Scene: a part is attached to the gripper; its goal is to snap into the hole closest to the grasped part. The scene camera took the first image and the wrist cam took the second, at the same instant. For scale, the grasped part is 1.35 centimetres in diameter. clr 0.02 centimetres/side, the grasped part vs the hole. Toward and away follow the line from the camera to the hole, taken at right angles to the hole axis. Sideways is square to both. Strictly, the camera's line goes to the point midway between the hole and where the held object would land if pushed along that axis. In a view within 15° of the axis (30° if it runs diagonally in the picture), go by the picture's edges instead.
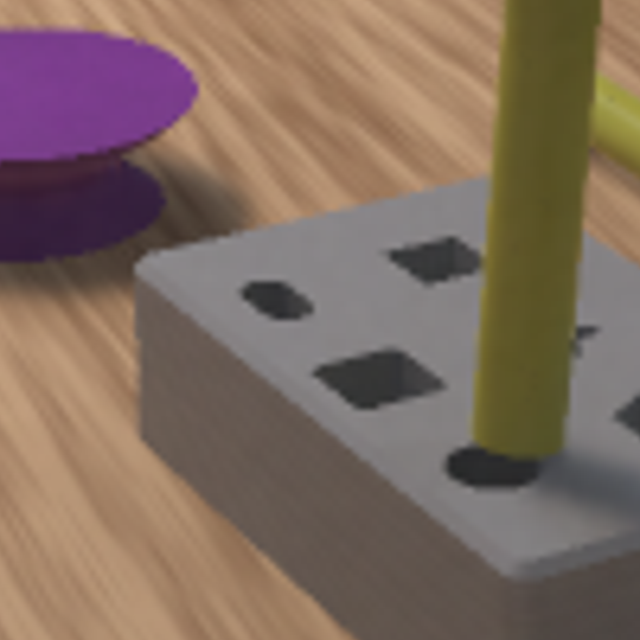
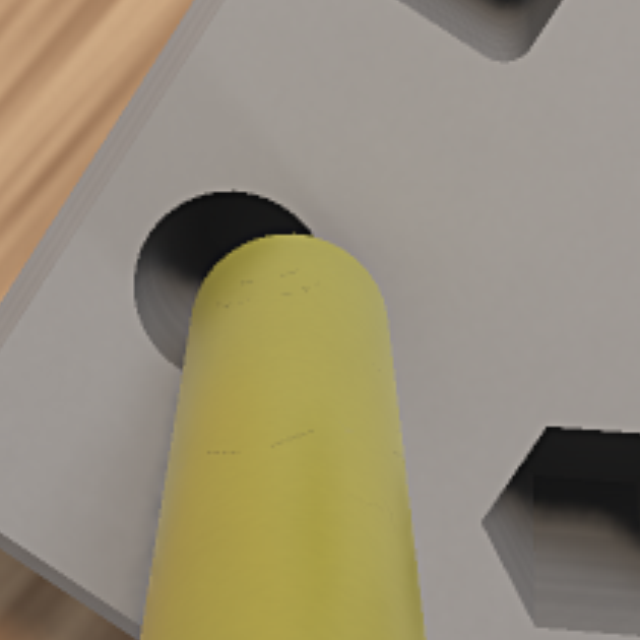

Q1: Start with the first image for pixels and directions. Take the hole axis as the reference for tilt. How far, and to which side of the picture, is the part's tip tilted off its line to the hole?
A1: 4° to the left
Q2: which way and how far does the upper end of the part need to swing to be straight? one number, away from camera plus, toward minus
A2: -4°
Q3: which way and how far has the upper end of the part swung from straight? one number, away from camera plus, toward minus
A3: +4°
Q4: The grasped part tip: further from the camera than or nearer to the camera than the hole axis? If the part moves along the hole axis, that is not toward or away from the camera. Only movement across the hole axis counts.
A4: Further
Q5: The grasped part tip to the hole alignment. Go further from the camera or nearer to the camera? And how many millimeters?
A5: 3.1 mm nearer
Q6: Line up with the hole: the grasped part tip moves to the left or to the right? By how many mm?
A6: 3.5 mm left
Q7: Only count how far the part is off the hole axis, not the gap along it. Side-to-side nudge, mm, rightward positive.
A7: -3.5 mm
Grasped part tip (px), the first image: (518, 437)
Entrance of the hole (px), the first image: (492, 466)
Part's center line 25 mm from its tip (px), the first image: (531, 270)
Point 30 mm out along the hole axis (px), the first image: (492, 270)
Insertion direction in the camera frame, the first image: [0.03, 0.97, 0.24]
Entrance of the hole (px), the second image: (231, 289)
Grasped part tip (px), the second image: (289, 330)
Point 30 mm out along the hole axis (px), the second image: (164, 428)
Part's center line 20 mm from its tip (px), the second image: (287, 436)
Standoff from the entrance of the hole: 3.0 mm
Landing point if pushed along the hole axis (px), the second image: (293, 318)
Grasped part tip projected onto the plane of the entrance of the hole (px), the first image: (518, 457)
